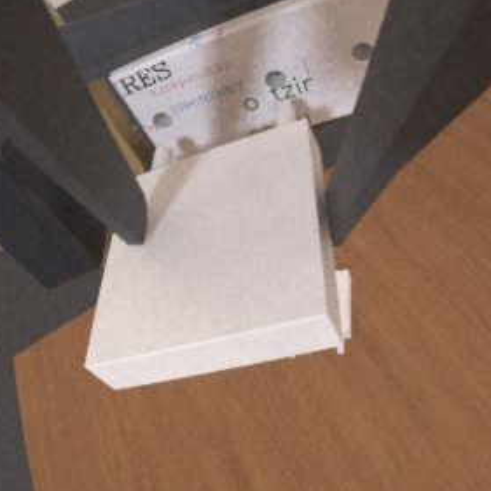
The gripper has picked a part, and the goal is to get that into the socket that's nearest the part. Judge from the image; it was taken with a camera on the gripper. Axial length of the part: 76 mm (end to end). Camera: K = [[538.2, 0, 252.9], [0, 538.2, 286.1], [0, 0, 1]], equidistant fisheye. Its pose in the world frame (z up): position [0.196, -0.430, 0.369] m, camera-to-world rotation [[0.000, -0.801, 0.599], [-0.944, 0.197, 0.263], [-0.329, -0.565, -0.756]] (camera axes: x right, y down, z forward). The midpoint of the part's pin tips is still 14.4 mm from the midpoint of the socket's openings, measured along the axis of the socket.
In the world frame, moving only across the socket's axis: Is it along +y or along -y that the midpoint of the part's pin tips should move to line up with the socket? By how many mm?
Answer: +y, 1.7 mm
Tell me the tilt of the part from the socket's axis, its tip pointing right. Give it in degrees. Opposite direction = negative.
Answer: 0
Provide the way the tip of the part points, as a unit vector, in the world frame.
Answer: [1.00, 0.00, -0.02]
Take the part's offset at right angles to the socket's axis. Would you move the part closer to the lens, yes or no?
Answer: Yes
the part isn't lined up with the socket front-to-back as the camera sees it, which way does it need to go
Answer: forward, toward the camera
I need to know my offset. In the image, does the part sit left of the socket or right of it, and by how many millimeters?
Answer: Right of it, 2.4 mm
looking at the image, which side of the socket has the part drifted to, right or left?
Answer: right
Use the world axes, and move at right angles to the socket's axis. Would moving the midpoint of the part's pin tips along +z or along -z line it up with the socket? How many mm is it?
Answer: +z, 2.1 mm
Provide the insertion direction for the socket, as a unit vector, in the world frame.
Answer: [1.00, 0.00, -0.02]
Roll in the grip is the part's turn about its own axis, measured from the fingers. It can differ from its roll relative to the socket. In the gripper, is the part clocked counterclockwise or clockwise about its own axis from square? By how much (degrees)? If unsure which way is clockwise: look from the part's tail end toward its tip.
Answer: counterclockwise, 23°
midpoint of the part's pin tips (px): (222, 130)
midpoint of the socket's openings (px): (217, 100)
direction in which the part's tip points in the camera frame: [0.01, -0.79, 0.61]
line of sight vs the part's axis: 36°
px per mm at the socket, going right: 3.2
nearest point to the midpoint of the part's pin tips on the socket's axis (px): (214, 127)
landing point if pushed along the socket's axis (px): (224, 104)
